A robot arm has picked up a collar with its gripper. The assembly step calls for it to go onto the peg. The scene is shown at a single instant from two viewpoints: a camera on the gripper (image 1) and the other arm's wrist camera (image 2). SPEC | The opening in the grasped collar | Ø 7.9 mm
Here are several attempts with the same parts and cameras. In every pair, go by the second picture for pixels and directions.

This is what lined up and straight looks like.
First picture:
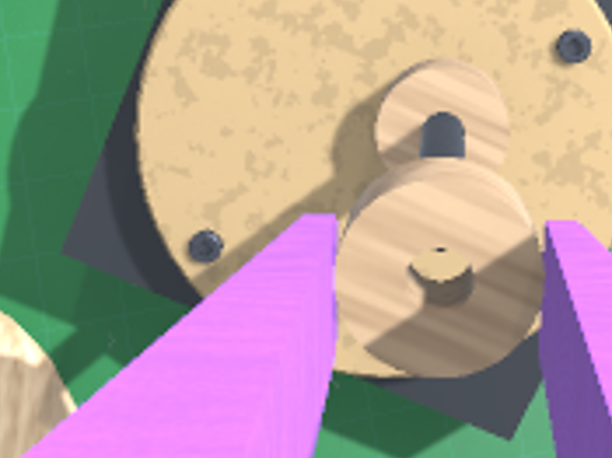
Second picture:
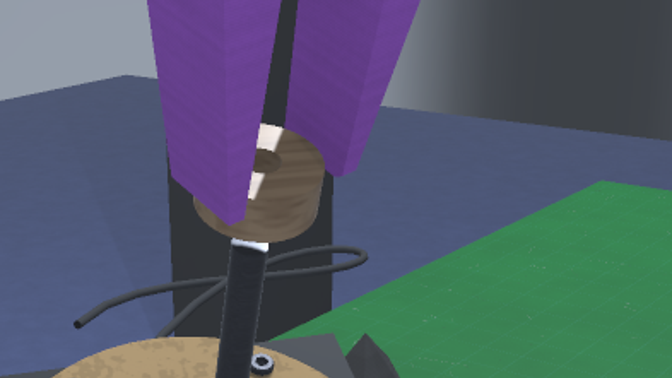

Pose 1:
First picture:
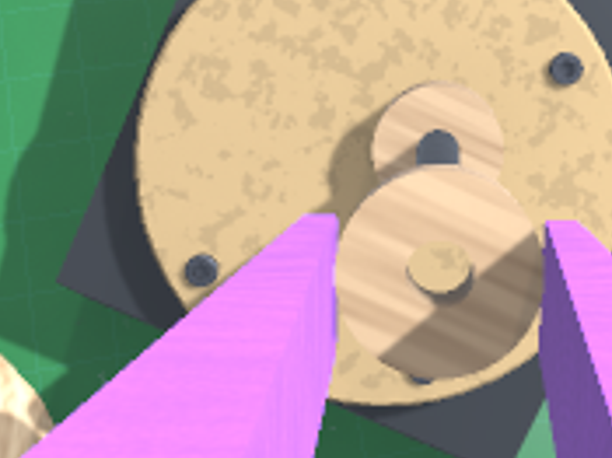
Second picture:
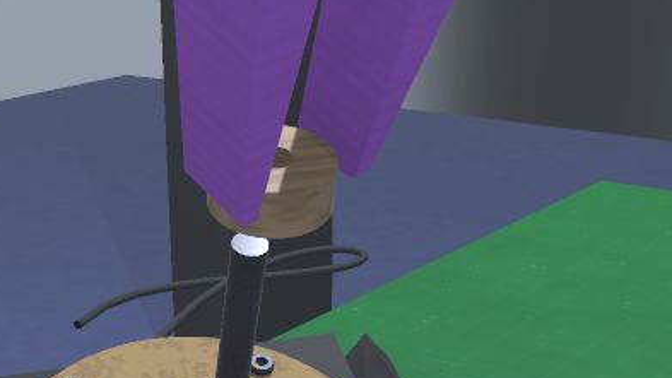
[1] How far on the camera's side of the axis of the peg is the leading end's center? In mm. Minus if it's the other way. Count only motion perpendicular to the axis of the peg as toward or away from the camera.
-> 2
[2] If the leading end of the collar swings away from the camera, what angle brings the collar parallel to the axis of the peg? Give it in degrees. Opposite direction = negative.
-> 4
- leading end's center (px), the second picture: (269, 203)
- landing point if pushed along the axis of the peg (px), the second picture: (262, 252)
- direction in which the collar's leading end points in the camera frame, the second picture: [-0.03, 0.77, 0.64]

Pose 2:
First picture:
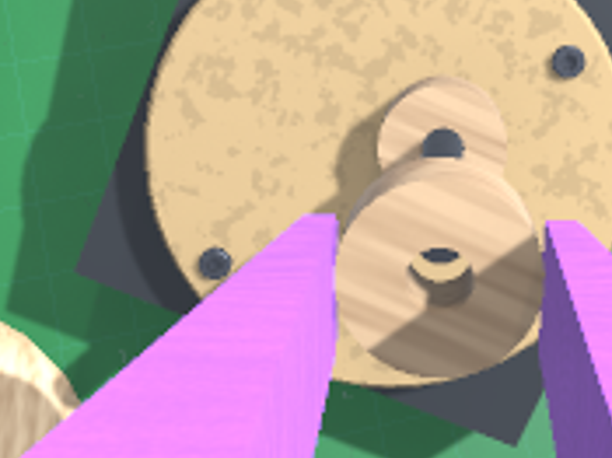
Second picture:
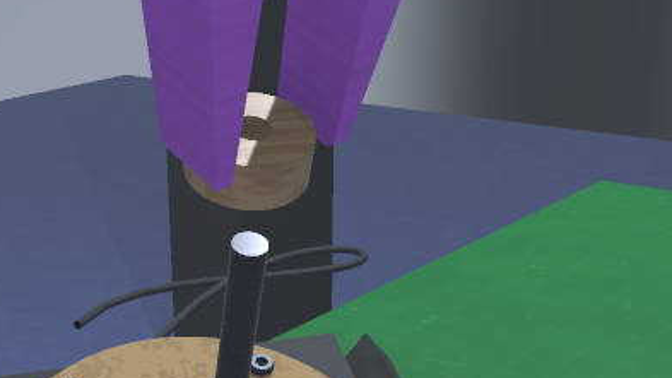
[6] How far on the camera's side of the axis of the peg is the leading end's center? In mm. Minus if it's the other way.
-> -3
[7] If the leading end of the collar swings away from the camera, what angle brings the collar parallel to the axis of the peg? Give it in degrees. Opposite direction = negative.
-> 0
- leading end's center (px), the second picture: (246, 172)
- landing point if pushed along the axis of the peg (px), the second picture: (238, 233)
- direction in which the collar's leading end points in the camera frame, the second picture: [-0.09, 0.71, 0.70]

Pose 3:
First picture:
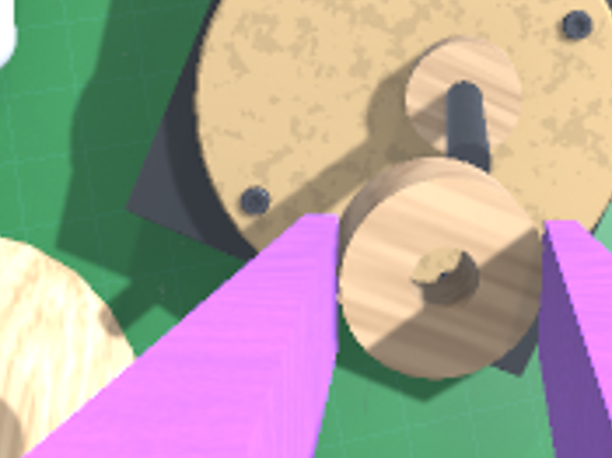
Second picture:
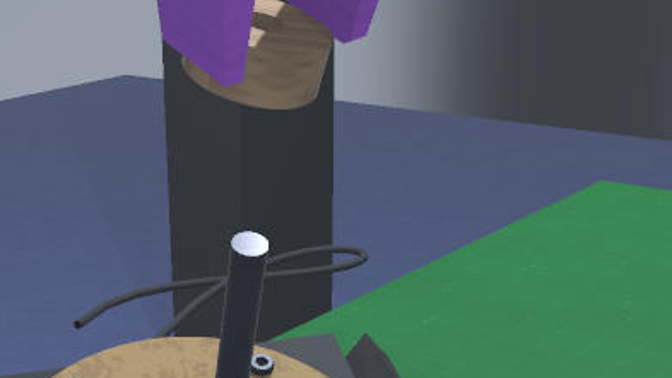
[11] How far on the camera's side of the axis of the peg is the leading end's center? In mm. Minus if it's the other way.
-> 4
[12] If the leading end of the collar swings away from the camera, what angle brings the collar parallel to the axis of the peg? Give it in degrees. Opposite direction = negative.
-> 9
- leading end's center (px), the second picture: (249, 76)
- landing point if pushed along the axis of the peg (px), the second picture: (228, 254)
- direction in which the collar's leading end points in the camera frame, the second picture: [-0.22, 0.79, 0.58]
